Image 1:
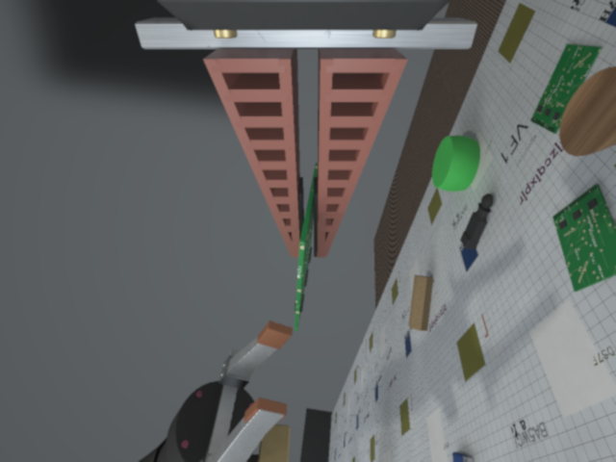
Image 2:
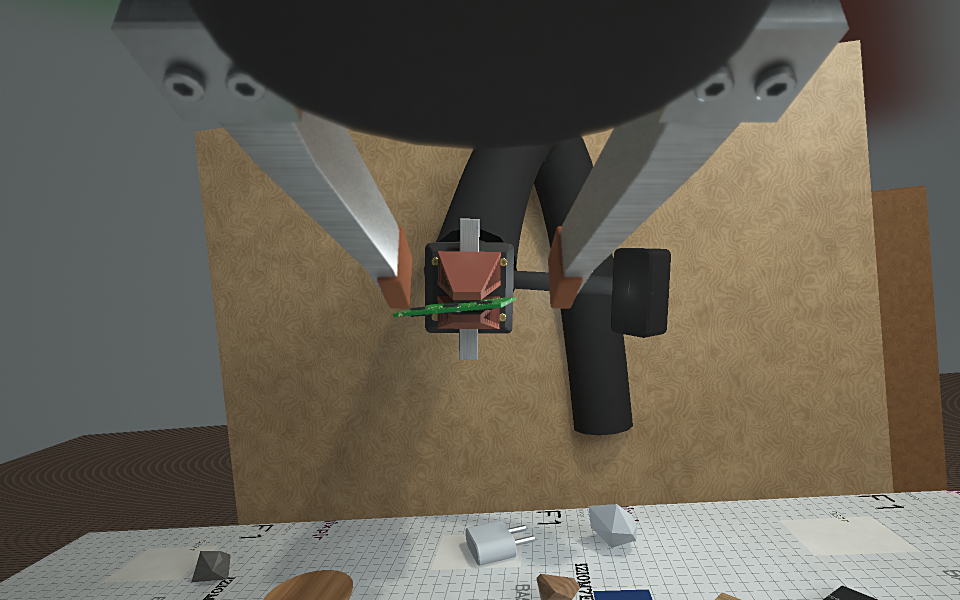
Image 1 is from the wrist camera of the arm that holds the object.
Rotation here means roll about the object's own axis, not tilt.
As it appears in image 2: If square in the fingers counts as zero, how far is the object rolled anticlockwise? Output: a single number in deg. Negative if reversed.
7
